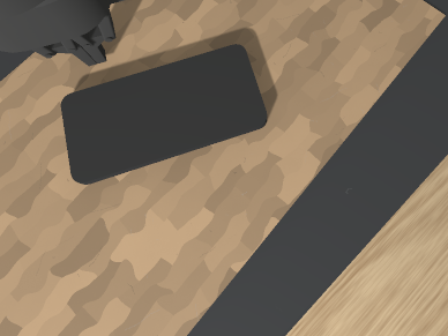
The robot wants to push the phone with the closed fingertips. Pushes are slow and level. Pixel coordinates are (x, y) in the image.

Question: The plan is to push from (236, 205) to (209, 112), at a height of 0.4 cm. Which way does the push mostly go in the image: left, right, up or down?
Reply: up

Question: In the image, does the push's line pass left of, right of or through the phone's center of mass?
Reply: Right of it

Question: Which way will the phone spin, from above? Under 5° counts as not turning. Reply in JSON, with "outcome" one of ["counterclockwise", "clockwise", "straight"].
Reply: {"outcome": "counterclockwise"}
